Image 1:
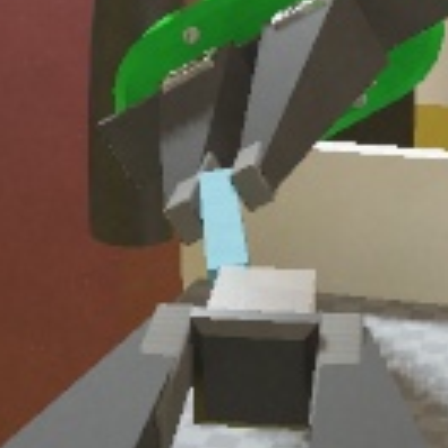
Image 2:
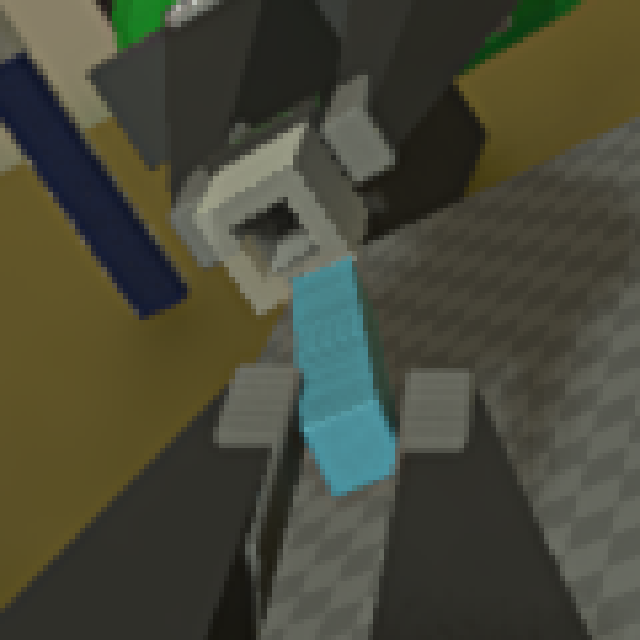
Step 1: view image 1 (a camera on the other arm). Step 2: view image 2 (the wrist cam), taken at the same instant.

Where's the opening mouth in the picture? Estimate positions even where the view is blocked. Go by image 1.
[269, 310]
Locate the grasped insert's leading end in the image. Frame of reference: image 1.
[232, 285]
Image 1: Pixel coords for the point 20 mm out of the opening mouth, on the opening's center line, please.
[279, 262]
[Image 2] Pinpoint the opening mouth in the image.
[274, 240]
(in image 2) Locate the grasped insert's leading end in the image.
[333, 295]
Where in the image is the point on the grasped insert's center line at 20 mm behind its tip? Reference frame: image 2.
[340, 349]
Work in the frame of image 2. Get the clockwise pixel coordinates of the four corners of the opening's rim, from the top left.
[228, 228], [284, 197], [320, 251], [265, 282]
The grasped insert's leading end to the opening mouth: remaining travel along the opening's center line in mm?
18.4 mm
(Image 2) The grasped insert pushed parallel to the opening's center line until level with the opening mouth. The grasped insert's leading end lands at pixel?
[348, 236]
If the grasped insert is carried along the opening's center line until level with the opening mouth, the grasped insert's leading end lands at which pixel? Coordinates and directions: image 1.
[218, 331]
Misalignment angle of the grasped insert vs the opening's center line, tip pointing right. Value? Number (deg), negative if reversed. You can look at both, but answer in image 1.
+10.4
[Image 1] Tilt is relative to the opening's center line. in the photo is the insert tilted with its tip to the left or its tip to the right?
right
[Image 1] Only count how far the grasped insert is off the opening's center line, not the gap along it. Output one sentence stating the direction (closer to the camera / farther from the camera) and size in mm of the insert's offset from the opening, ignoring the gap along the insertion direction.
The insert is 6.0 mm farther from the camera.
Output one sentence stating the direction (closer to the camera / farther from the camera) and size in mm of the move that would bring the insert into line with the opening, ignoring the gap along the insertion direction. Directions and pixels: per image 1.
Move it 6.0 mm closer to the camera.
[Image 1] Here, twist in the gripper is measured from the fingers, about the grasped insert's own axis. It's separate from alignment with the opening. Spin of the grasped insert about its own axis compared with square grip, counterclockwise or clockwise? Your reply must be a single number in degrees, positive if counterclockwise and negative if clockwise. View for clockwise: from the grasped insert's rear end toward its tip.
+21.8
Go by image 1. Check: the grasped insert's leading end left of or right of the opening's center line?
left
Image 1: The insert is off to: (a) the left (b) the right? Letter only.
a
